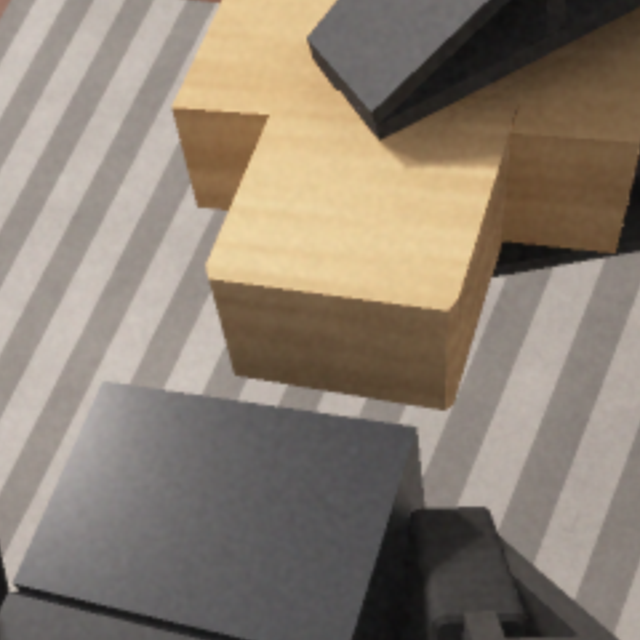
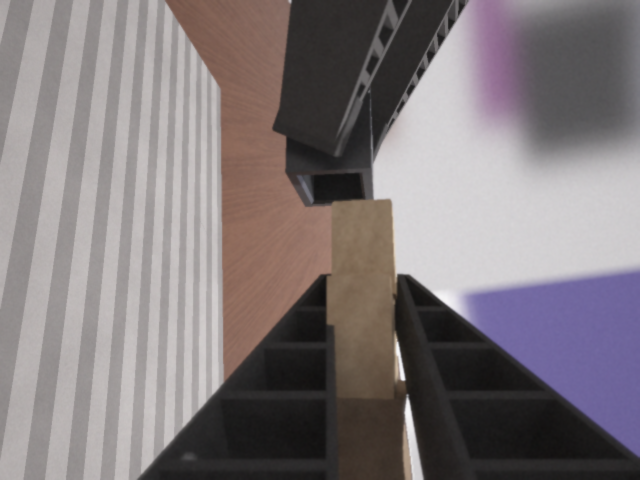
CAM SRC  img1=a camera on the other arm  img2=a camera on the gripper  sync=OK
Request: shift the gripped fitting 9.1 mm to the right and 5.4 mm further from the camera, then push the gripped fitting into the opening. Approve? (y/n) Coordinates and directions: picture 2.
No. That move goes the wrong way. Roll the gripped fitting 3° clockwise, as seen from its back end. Move the gripped fitting 9.1 mm to the left and 5.4 mm further from the camera. Then slide it straight in.

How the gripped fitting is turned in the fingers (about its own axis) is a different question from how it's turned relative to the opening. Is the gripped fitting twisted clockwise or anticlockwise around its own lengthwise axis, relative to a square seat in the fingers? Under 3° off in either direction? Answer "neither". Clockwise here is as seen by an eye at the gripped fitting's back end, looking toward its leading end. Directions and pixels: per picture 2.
Anticlockwise

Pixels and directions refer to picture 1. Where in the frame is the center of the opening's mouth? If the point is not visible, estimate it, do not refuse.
(272, 469)

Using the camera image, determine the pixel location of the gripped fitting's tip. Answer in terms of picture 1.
(330, 346)

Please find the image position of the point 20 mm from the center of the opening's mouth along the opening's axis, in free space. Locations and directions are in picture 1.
(328, 316)

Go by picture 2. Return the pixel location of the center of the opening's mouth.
(334, 189)

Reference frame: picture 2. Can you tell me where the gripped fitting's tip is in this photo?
(365, 212)

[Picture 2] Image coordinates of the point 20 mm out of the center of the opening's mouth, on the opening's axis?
(334, 253)

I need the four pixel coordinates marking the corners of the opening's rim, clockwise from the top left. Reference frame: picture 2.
(300, 176), (359, 173), (363, 201), (313, 203)

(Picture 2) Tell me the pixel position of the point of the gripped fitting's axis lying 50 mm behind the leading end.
(369, 396)

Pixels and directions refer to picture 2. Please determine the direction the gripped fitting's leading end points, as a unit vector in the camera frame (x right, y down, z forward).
[0.00, -0.97, 0.23]

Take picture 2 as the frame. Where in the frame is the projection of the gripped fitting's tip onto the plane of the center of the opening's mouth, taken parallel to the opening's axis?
(364, 182)

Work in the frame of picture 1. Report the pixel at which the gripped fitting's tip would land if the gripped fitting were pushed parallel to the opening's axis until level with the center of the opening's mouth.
(302, 423)
